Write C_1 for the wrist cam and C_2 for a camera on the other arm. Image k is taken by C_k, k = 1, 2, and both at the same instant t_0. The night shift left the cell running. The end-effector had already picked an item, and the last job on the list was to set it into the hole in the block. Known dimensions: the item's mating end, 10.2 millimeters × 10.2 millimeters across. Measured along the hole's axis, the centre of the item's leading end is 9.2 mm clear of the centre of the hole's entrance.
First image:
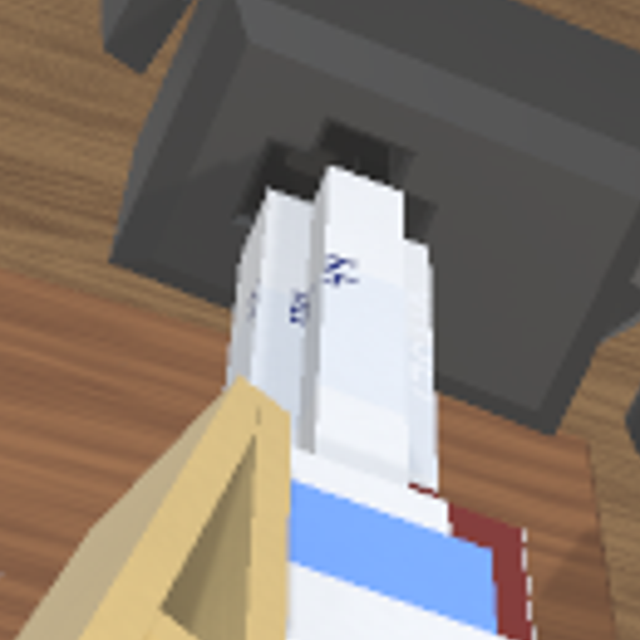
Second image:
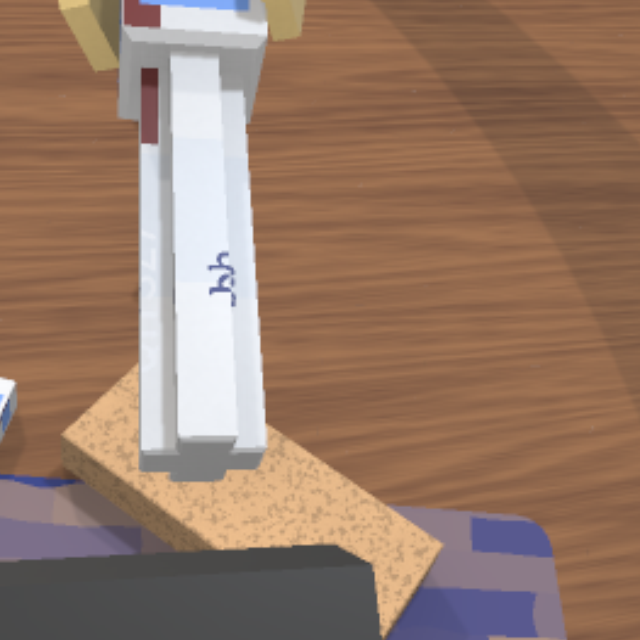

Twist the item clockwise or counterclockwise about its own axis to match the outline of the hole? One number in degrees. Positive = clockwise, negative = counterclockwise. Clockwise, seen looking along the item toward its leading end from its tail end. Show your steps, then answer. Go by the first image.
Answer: Across its leading end, its midline runs from (255, 220) to (413, 278)
Matched to the hole, that would run from (256, 218) to (413, 280)
So it's rolled about 2° counterclockwise
=> +2
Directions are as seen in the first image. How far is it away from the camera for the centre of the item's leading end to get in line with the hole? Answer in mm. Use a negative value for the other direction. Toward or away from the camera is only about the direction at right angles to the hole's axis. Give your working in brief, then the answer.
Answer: The first image: leading end at (334, 249), hole at (334, 213)
The second image: leading end at (202, 462), hole at (199, 580)
Let g be the gap along the axis, d the offset away from the first image's camera, and s the offset to the right in the first image
s ≈ 0.1 mm
In the first image it looks 2.2 mm out along the axis: 0.38 g + 0.92 d = 2.2
In the second image it looks 9.3 mm out along the axis: 0.97 g - 0.22 d + 0.1 s = 9.3
Solving: g = 9.3 mm, d = -1.4 mm
=> +1.4
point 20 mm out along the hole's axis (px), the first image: (328, 348)
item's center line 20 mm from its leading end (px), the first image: (328, 398)
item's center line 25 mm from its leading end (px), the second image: (194, 211)
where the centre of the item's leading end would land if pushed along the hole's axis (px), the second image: (206, 575)
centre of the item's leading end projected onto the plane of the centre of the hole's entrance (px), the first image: (337, 192)
